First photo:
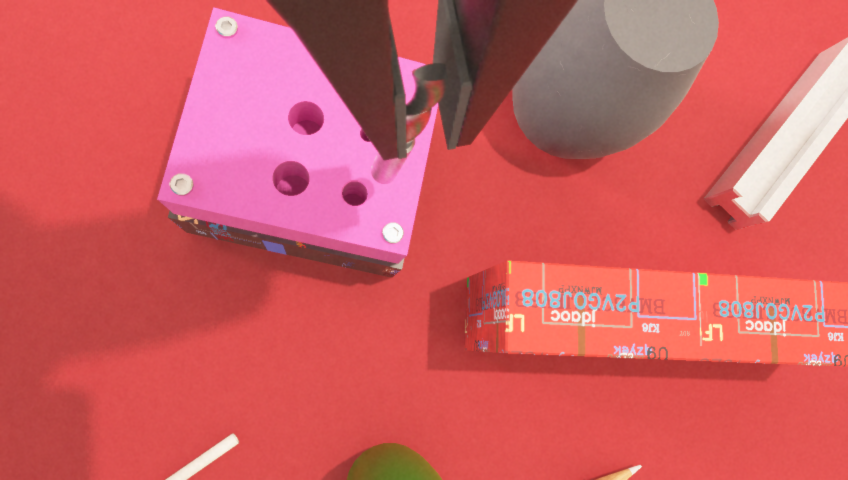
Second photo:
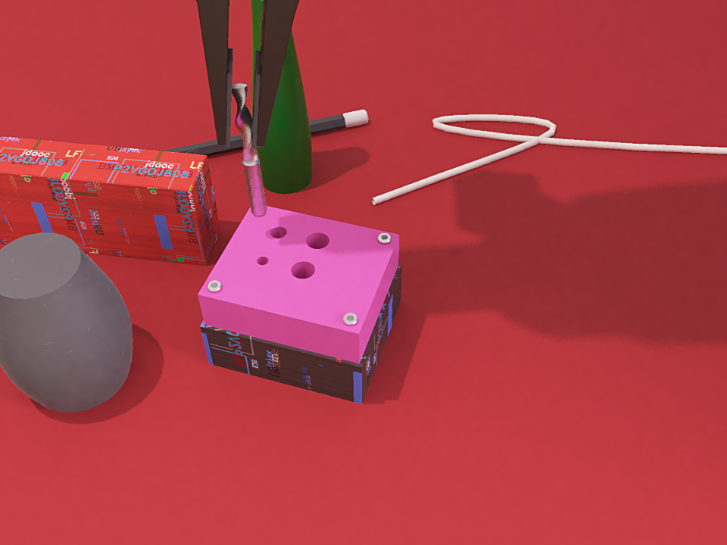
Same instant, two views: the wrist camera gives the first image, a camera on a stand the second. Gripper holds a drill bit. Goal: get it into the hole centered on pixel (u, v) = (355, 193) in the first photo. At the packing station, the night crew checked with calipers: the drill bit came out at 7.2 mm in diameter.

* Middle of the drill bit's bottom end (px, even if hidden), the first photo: (383, 172)
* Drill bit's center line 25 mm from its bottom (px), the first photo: (397, 144)
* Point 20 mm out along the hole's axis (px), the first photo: (359, 175)
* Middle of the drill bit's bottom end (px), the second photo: (259, 211)
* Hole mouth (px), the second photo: (278, 232)
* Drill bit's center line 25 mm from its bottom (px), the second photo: (251, 167)
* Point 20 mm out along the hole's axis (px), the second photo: (274, 199)
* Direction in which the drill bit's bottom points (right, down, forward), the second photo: [0.04, 0.68, 0.73]
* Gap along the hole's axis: 14.9 mm
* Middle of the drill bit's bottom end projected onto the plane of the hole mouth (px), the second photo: (262, 235)
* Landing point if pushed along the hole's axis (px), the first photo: (378, 185)
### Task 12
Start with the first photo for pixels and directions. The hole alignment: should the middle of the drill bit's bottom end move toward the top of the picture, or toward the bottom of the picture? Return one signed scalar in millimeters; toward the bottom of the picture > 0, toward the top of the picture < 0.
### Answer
+2.7
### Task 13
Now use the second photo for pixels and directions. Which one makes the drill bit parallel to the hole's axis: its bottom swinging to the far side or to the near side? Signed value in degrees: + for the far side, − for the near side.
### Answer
+0.6
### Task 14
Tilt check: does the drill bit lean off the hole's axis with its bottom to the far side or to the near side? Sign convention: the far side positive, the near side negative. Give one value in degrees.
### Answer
-0.6
